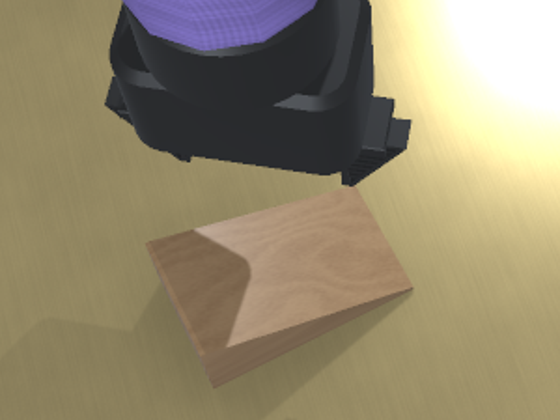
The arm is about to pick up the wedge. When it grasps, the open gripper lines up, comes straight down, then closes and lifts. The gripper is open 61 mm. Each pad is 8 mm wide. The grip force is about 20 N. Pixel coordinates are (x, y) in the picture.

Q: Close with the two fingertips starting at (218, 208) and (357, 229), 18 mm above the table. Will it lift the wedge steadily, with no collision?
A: No.
